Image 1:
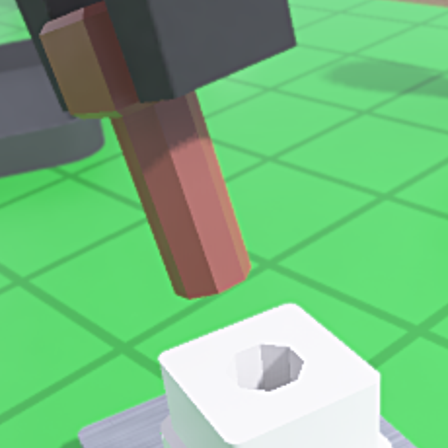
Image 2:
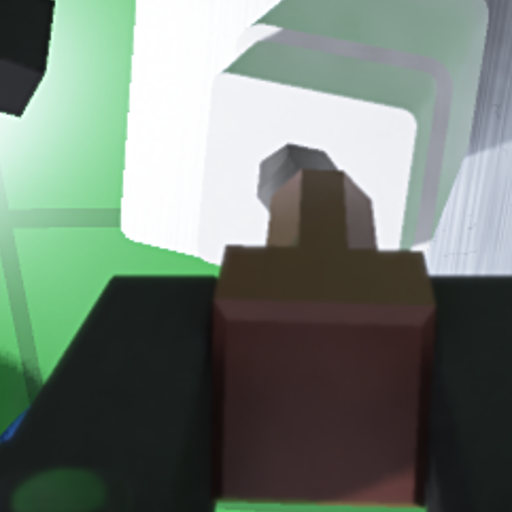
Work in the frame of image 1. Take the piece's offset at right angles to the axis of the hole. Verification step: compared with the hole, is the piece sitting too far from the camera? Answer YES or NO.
YES

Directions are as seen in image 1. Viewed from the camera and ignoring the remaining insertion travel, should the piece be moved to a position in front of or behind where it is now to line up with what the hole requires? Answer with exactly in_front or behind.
in_front

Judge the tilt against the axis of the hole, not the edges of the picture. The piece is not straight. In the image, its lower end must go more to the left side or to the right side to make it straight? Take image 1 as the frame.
left

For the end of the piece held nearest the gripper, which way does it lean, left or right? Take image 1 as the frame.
left

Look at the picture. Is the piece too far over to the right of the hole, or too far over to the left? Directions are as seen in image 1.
left

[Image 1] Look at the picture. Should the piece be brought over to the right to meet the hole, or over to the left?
right

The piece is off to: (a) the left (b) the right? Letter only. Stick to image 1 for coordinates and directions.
a

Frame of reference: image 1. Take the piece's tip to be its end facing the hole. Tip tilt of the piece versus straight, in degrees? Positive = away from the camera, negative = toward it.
-11°

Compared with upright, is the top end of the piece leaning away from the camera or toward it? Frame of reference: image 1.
away

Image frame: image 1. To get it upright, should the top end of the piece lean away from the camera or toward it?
toward
